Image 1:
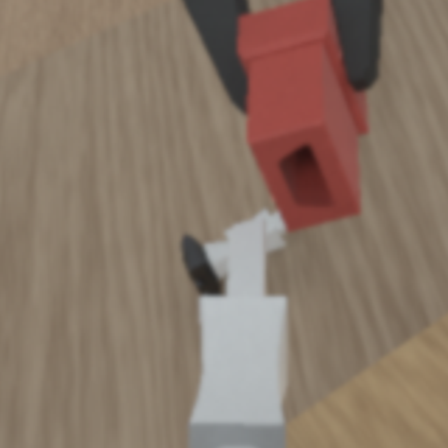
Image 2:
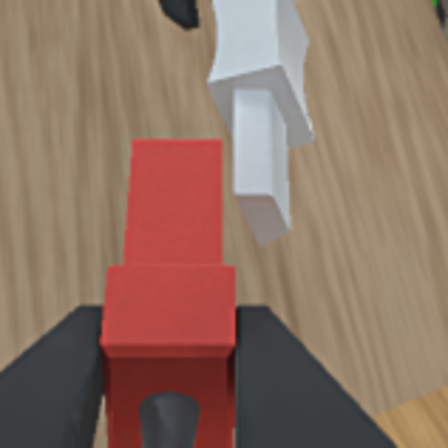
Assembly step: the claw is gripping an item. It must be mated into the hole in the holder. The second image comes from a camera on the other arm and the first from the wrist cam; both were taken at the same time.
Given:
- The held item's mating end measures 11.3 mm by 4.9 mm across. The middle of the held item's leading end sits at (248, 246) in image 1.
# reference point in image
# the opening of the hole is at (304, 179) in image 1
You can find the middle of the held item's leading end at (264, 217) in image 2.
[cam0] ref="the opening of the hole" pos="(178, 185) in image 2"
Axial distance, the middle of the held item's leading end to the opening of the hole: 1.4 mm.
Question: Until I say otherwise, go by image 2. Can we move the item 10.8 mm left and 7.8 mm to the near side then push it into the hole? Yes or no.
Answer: No. Twist the item 19° counterclockwise, as seen from its tail end. Then make that move, and slide it straight in.
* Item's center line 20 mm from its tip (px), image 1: (243, 355)
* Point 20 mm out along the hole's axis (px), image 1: (305, 284)
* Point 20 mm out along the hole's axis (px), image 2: (183, 68)
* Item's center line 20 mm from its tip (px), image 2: (261, 101)
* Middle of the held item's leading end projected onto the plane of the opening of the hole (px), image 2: (264, 226)
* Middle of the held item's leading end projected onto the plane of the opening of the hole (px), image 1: (249, 239)
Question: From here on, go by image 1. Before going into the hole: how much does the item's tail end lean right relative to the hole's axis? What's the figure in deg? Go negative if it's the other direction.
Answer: 0
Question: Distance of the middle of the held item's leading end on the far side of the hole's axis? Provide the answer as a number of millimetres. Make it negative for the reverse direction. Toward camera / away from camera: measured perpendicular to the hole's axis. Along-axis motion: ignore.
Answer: 11.0
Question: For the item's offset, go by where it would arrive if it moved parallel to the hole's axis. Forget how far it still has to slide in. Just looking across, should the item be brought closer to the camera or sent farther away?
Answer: closer
